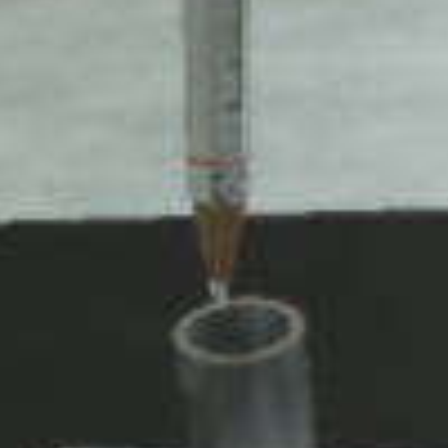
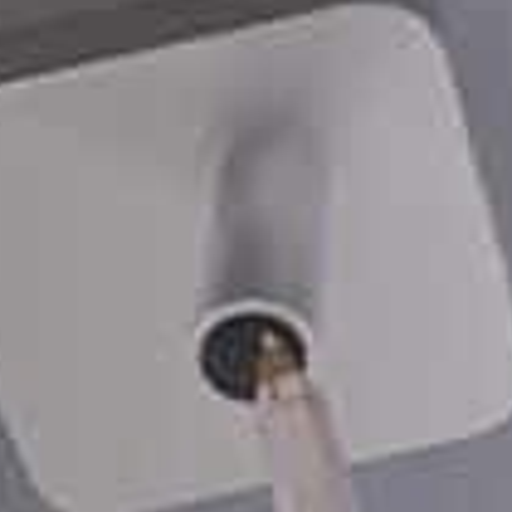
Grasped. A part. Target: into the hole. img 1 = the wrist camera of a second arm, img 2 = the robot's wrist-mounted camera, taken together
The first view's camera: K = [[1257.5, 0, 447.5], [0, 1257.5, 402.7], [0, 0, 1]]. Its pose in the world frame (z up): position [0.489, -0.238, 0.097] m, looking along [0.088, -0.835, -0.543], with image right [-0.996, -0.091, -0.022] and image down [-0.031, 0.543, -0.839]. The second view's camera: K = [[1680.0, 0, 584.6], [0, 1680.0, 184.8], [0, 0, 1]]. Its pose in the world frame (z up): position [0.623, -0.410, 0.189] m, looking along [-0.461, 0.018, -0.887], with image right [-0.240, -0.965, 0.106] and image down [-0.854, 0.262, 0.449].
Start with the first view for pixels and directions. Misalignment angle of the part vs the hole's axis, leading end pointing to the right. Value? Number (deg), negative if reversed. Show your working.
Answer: Leading end at (220, 308)
20 mm back along its center line: (218, 140)
If it were straight, that would be at (198, 149)
The difference has a component of 20.7 px to the right
At about 8.99 px/mm, that's 20.7 / 8.99 = 2.3 mm
Its rear end leans asin(2.3 / 20) = 7° that way, so its leading end points to the left
So: -7
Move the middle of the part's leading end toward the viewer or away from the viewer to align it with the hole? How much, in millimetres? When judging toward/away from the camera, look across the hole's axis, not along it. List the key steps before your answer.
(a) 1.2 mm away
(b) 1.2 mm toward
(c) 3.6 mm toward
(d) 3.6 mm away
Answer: The first view: leading end at (220, 308), hole at (239, 329)
The second view: leading end at (268, 337), hole at (253, 358)
Let g be the gap along the axis, d the offset away from the first view's camera, and s the offset to the right in the first view
s ≈ -1.9 mm
In the first view it looks 2.8 mm out along the axis: 0.88 g + 0.48 d = 2.8
In the second view it looks -2.5 mm out along the axis: 0.54 g - 0.56 d + 0.62 s = -2.5
Solving: g = 1.2 mm, d = 3.6 mm
So: c
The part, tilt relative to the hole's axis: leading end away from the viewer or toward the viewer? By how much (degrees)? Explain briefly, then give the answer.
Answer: If it were straight, the part would be seen about 62° from end-on
It's seen about 72° from end-on
Its rear end leans 72 - 62 = 10° away from the viewer, so its leading end points toward the viewer
So: Toward, 10 degrees
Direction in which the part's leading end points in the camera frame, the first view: [-0.06, 0.93, 0.38]
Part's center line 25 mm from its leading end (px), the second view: (305, 466)
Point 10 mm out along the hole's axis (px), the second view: (247, 408)
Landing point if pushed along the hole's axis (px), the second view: (269, 331)
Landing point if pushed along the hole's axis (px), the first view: (221, 316)
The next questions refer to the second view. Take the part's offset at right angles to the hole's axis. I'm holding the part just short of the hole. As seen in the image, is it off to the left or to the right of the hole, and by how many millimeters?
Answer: To the right, 1.4 mm
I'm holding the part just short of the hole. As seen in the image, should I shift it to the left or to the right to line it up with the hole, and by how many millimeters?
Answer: To the left, 1.4 mm
